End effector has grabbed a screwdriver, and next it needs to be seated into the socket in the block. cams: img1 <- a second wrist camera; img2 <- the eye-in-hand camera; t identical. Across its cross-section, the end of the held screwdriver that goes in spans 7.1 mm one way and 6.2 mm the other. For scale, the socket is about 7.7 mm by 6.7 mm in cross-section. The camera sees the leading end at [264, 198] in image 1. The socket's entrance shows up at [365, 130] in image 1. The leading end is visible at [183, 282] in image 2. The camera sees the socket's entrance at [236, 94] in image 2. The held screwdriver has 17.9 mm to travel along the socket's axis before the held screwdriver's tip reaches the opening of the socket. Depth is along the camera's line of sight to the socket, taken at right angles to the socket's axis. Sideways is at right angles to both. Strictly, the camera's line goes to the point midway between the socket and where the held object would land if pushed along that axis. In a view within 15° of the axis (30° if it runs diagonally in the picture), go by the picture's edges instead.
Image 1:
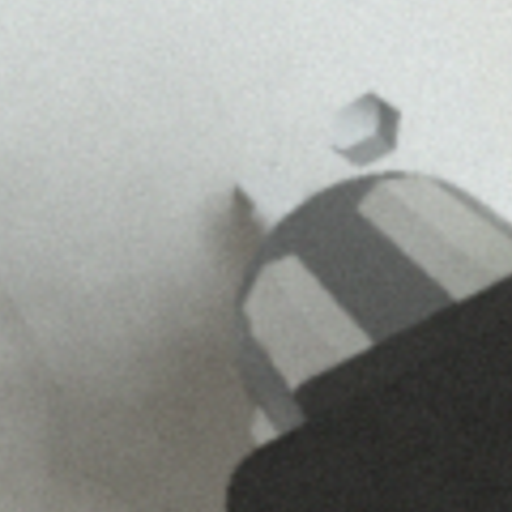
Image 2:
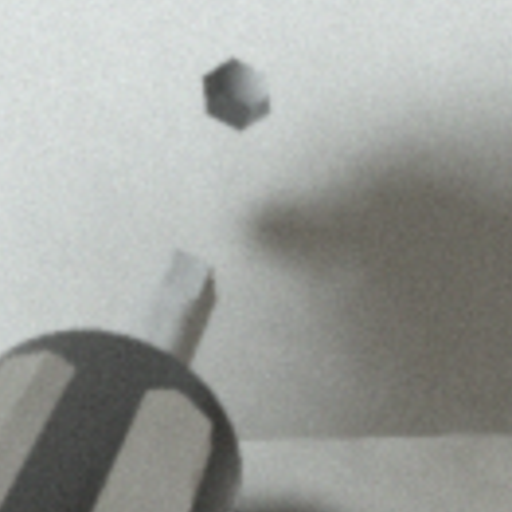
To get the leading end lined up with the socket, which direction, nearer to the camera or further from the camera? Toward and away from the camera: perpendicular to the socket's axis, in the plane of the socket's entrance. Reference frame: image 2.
Nearer

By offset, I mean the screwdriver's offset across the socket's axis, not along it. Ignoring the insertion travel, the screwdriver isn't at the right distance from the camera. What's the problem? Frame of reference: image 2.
It's too far from the camera.

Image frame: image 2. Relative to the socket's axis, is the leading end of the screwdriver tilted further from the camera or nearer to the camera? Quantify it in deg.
2° further

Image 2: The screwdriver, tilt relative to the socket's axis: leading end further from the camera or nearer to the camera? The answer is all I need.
Further
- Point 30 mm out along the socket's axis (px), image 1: [444, 203]
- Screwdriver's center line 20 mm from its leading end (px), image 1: [316, 253]
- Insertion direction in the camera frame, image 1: [-0.03, -0.46, 0.89]
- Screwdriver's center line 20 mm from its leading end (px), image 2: [145, 364]
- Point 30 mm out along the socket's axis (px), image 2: [189, 196]
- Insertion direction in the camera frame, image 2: [0.01, -0.51, 0.86]
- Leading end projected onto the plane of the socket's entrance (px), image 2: [210, 217]
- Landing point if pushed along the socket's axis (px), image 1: [233, 155]
